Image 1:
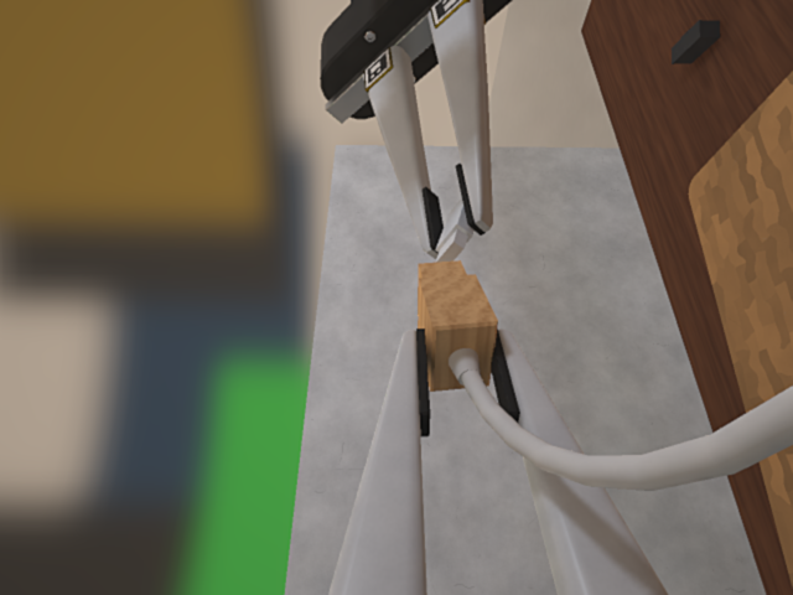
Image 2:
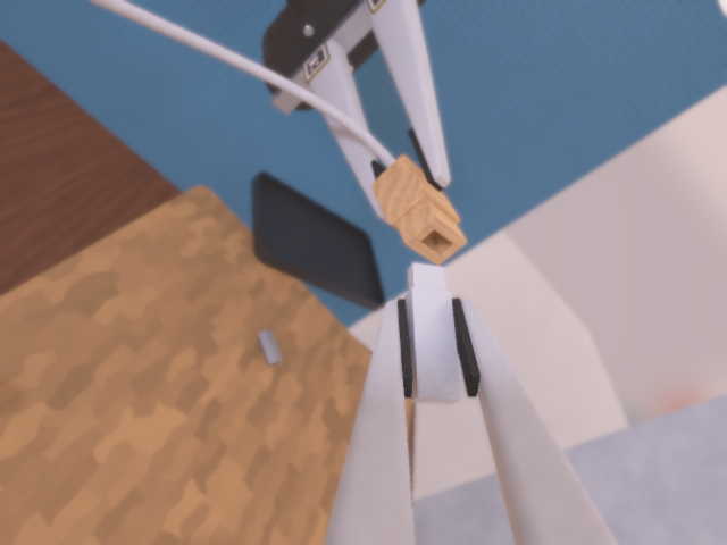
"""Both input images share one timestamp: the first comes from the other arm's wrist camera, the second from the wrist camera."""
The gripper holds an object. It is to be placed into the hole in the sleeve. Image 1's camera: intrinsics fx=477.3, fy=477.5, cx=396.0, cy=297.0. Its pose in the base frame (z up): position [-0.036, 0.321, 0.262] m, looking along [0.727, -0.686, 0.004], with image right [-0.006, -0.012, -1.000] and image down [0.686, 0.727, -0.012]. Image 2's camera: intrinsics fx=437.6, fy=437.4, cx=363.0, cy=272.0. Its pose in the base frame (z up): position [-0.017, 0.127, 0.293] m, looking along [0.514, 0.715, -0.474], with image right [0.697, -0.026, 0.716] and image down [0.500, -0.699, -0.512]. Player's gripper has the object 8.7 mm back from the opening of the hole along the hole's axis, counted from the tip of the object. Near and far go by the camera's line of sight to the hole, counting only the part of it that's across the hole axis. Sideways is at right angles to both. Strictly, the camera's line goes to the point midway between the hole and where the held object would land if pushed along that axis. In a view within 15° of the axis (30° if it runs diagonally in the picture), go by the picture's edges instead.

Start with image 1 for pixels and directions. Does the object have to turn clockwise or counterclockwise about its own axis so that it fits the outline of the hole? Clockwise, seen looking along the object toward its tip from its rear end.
clockwise
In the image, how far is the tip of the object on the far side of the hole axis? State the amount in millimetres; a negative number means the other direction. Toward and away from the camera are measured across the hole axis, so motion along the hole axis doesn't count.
-3
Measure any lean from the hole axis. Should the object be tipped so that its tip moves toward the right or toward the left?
Its tip should move toward the right.
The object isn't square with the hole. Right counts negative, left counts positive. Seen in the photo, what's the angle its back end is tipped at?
-19°
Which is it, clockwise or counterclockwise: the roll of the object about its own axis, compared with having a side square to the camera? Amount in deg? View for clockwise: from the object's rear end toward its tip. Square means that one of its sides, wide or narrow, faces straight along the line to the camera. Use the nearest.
counterclockwise, 20°
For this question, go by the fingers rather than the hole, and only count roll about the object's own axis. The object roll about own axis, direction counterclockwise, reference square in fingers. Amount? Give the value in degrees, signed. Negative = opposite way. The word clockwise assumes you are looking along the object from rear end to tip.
-18
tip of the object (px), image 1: (449, 255)
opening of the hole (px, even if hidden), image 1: (438, 288)
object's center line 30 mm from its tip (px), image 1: (463, 214)
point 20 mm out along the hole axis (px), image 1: (426, 254)
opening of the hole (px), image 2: (437, 243)
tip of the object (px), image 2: (425, 267)
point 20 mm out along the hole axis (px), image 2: (465, 293)
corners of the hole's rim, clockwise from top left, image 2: (420, 241), (434, 230), (453, 244), (440, 255)
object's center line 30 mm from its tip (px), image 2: (433, 373)
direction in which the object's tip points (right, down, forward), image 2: [0.00, -0.89, 0.47]
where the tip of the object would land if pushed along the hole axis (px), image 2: (414, 246)
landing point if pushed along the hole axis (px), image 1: (456, 271)
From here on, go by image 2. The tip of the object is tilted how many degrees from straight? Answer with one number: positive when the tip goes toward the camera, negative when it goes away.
+7°
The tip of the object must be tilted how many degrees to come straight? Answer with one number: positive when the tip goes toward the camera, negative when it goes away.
-7°
